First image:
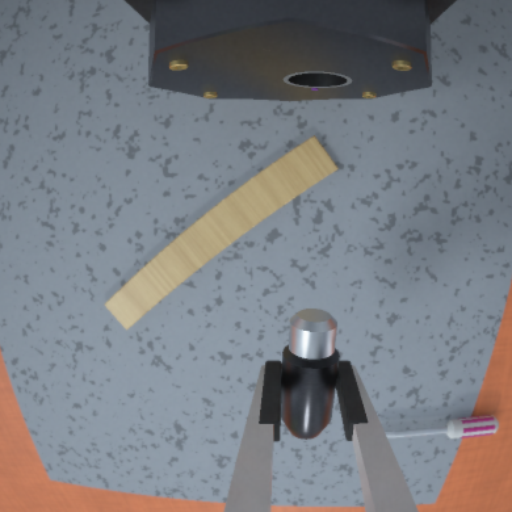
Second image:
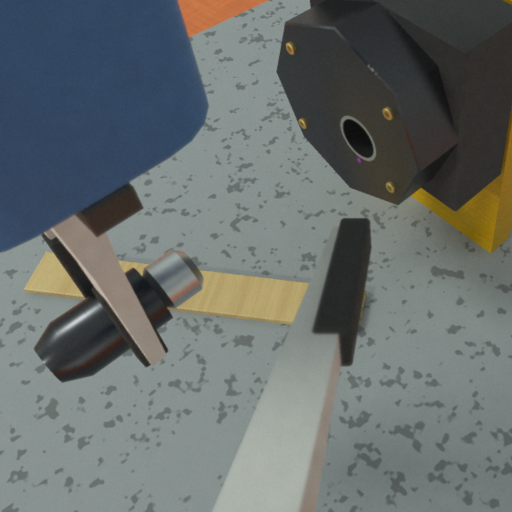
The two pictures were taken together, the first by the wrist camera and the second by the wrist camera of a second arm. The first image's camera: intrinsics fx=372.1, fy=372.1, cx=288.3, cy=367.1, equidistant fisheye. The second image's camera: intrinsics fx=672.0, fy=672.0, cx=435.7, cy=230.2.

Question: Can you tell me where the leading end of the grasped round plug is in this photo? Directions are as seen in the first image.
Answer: [314, 315]
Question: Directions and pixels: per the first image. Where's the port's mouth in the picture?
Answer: [317, 80]
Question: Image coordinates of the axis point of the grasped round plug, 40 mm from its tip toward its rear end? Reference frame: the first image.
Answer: [306, 414]
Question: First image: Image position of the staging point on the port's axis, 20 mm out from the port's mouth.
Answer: [317, 148]
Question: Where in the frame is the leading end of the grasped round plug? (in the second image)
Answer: [192, 265]
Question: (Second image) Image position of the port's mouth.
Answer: [358, 138]
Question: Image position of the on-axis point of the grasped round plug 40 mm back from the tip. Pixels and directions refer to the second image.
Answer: [72, 348]
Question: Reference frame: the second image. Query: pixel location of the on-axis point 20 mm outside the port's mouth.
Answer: [315, 168]
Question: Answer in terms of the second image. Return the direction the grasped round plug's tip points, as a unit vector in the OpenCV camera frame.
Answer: [0.70, -0.57, 0.42]
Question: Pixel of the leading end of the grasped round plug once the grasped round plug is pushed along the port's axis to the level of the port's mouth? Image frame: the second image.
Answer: [359, 149]
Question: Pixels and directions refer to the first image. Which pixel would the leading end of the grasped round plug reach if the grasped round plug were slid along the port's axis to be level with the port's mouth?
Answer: [317, 84]
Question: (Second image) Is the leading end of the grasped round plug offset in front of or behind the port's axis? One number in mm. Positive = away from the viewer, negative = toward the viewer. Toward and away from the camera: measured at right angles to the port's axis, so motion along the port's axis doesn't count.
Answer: +4
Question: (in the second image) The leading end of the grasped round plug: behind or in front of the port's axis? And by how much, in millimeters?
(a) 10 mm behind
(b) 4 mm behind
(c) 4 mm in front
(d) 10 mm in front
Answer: b
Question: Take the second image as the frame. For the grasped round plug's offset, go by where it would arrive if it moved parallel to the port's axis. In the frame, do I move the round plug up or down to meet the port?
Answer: up
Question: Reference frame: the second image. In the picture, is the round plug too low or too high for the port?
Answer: It's too low in the picture.
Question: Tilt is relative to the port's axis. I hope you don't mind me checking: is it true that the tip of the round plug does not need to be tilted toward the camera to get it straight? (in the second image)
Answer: Yes
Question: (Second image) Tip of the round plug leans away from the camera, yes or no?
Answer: No
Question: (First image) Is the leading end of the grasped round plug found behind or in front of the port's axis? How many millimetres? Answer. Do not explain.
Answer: Behind, 5 mm
